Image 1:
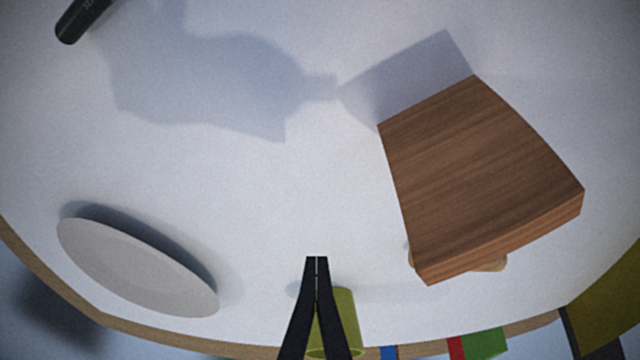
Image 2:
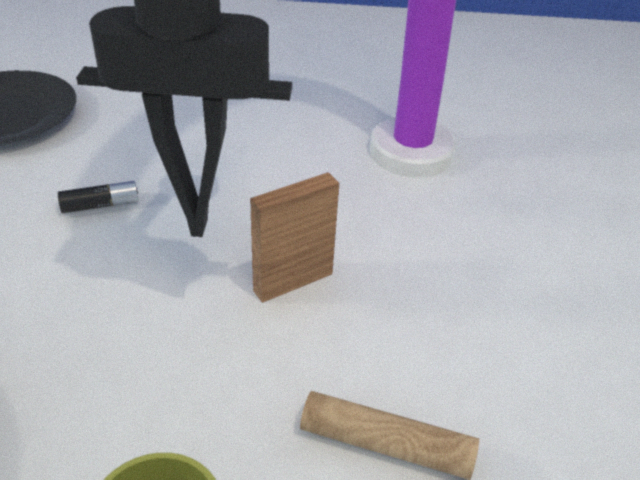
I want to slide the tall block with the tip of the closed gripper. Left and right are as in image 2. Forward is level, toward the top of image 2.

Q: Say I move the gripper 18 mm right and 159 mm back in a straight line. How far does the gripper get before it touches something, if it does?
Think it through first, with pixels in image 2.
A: Path of the gripper's tip: (199, 228) to (194, 413)
Height above the table: 84 mm to 84 mm
Nothing is in the way.
Answer: All the way
